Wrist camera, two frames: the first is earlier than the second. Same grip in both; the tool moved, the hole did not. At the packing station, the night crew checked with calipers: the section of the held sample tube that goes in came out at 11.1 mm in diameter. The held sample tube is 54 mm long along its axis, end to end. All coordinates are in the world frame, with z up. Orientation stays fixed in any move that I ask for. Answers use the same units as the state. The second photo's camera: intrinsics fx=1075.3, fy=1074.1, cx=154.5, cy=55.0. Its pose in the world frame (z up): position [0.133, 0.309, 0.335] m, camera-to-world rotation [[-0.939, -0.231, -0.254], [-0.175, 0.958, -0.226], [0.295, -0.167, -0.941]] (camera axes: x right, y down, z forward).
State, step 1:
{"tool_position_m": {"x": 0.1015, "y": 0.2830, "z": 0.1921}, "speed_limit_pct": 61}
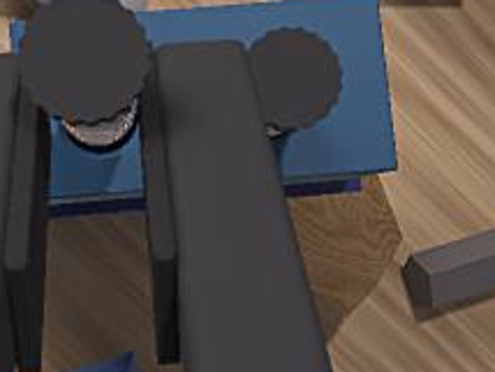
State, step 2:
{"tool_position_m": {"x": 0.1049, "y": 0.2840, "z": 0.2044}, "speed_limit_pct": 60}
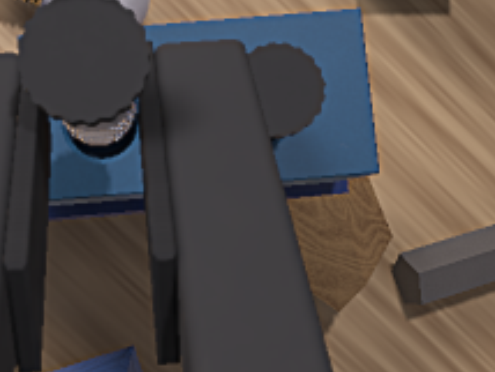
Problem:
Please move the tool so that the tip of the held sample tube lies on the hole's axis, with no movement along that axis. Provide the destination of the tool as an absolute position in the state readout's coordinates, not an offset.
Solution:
{"x": 0.1049, "y": 0.2842, "z": 0.2044}

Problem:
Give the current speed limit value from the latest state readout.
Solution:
60%
